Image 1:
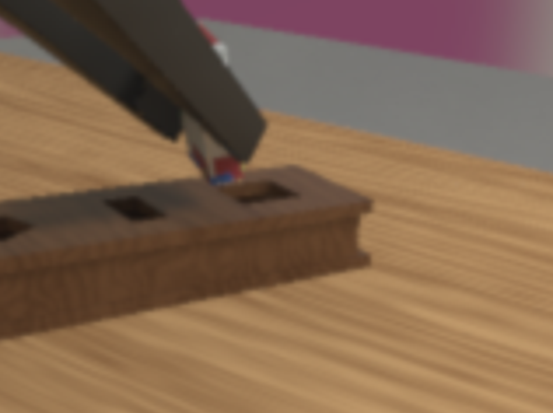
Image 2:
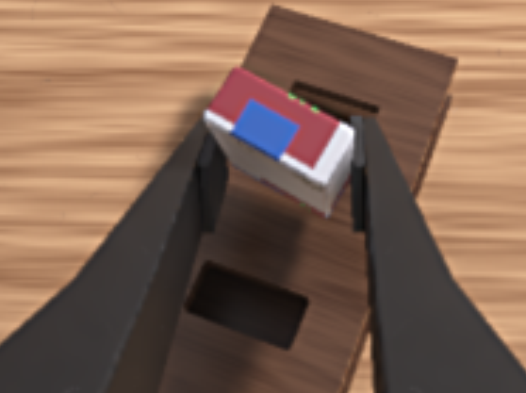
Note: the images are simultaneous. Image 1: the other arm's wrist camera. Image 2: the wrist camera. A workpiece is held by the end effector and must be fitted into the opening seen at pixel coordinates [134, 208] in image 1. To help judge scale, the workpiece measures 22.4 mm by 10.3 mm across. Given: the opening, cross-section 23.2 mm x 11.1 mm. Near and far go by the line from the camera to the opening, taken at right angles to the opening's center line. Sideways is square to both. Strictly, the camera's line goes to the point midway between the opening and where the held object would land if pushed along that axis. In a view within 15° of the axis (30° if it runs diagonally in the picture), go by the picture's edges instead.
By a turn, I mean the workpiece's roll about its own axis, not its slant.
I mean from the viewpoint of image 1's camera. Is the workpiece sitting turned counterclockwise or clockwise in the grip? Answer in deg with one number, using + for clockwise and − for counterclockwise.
30
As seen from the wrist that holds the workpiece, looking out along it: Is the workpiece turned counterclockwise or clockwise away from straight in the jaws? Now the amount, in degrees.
clockwise, 30°
